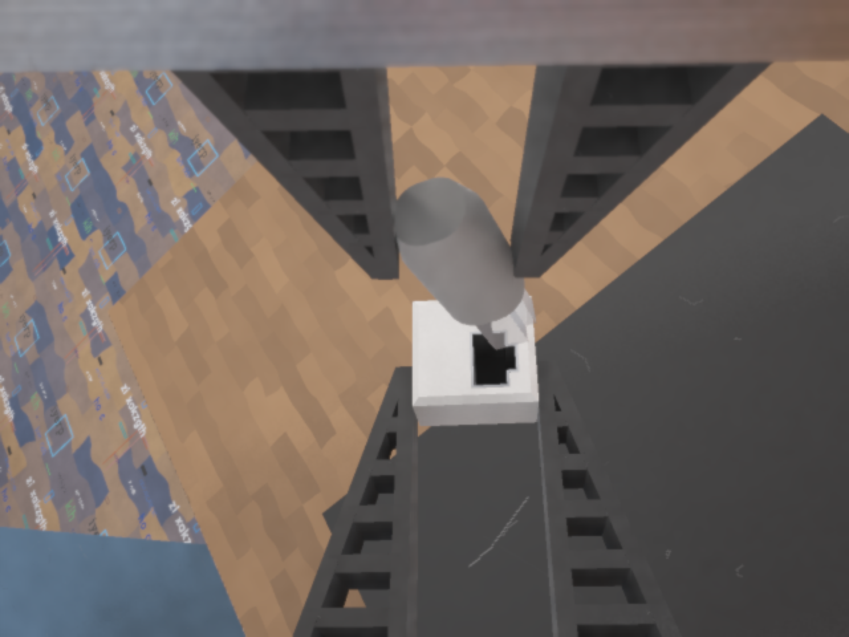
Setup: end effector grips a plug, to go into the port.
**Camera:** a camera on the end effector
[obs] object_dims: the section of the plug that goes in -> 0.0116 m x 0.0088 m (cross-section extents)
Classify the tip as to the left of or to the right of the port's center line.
Right

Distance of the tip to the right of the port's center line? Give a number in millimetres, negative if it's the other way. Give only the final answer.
+4.1

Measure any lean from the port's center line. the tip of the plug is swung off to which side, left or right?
right

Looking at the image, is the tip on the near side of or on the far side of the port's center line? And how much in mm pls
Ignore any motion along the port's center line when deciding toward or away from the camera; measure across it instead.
0.1 mm to the near side

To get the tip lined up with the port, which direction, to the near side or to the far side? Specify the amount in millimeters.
0.1 mm to the far side

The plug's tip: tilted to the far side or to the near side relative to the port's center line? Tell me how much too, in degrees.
0°

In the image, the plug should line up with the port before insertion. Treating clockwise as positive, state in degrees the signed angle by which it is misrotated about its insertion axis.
-6°

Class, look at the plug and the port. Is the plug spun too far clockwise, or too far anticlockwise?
anticlockwise

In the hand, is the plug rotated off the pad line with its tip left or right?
Right

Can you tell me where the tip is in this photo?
[507, 319]

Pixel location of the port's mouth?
[489, 358]

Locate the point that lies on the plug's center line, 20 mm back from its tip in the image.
[475, 275]

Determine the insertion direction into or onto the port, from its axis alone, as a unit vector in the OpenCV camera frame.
[0.10, 0.41, 0.91]

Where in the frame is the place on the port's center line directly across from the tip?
[486, 319]

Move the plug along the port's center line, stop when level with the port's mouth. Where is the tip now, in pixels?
[507, 358]
